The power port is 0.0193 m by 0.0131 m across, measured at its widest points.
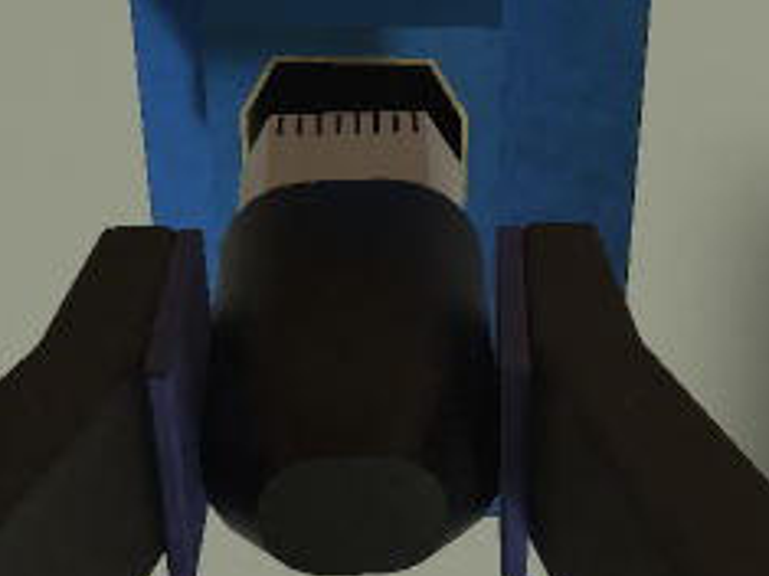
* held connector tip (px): (351, 176)
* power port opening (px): (354, 129)
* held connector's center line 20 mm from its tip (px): (351, 303)
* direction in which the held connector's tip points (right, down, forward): [-0.06, -0.61, 0.79]
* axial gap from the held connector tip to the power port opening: 9 mm
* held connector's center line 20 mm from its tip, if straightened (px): (340, 306)
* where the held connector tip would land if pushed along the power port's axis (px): (355, 128)
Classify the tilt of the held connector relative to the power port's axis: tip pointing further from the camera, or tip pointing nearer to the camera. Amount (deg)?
1° further
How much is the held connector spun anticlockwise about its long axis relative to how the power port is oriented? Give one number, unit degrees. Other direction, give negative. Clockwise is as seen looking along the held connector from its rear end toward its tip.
2
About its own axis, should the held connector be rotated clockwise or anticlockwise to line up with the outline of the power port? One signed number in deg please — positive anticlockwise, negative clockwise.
-2
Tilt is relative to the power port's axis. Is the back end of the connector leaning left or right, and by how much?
Right, 3°
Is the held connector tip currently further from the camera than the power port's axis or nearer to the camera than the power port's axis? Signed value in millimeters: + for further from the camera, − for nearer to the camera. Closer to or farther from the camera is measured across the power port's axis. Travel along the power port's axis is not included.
0
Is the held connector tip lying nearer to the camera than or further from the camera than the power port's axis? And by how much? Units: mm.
0 mm
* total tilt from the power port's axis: 3°
